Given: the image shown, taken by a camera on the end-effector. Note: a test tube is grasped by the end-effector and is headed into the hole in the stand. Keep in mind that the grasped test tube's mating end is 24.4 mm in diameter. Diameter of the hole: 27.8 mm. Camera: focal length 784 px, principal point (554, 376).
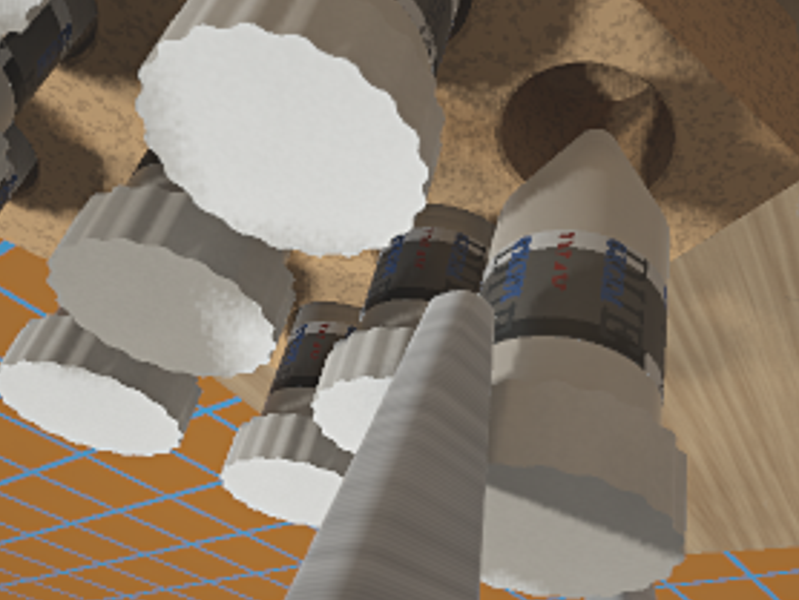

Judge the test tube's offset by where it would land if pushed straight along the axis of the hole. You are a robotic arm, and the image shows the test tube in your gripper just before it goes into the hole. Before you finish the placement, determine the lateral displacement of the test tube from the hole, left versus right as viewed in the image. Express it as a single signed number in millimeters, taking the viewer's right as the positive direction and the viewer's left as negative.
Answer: +2 mm
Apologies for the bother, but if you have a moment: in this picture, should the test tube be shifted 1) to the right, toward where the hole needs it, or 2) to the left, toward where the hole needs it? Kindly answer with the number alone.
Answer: 2
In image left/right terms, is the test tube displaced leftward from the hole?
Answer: No
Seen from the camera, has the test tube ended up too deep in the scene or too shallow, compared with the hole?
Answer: Too shallow
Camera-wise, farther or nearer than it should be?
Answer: Nearer
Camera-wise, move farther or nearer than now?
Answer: Farther
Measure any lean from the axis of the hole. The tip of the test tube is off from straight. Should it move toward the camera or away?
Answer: toward
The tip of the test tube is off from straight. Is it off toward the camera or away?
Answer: away
